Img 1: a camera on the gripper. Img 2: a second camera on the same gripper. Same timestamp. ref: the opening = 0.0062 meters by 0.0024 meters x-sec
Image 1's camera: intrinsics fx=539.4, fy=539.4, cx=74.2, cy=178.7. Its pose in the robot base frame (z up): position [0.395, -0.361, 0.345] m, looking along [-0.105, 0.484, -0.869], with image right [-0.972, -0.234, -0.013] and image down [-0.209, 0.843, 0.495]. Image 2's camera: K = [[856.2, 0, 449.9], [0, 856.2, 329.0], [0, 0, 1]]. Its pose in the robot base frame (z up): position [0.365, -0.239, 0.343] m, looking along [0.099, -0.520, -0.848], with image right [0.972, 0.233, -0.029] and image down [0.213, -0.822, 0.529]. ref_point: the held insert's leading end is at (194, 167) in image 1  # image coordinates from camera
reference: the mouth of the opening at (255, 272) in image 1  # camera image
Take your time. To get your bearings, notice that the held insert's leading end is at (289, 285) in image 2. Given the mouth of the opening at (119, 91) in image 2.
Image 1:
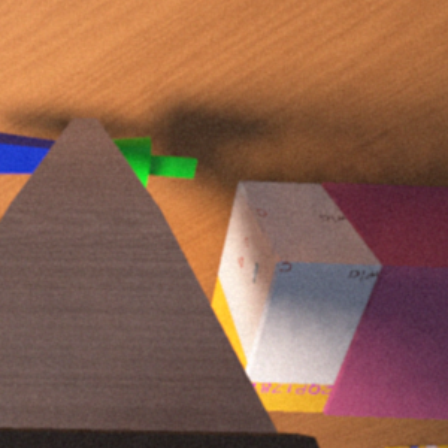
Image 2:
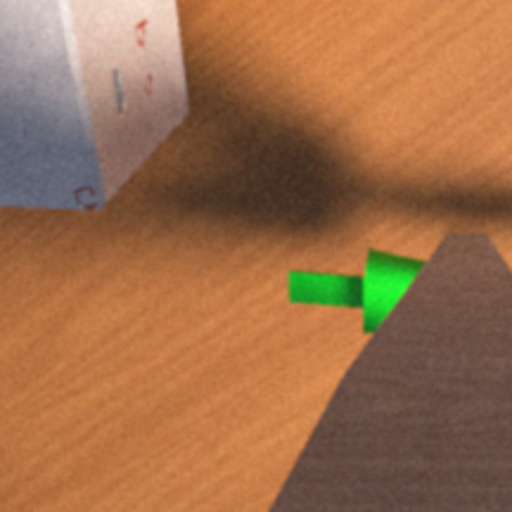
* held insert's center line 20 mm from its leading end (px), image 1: (113, 161)
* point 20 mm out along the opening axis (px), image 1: (180, 269)
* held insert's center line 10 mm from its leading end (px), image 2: (354, 290)
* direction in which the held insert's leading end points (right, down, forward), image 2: [-1.00, -0.08, -0.02]
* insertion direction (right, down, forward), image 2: [-1.00, -0.05, 0.00]
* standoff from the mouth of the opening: 20.2 mm
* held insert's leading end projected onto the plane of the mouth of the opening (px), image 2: (157, 278)
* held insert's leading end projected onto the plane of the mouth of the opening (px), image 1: (276, 170)
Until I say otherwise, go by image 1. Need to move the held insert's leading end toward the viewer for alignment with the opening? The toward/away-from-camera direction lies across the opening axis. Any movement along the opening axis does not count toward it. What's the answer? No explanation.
no
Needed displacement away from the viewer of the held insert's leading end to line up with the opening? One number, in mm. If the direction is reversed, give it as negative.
+14.2
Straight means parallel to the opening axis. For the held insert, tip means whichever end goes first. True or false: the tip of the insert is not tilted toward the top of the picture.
True
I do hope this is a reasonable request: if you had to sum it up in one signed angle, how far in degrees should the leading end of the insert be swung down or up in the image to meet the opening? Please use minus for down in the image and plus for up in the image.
+2°
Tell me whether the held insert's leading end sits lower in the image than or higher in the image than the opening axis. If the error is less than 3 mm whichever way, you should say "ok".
higher
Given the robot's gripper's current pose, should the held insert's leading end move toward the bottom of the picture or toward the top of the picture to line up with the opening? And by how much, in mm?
26.1 mm down
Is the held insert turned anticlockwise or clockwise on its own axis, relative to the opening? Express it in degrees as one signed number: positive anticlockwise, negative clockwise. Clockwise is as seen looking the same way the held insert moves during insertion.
0
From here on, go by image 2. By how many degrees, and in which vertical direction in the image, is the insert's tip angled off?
2° up
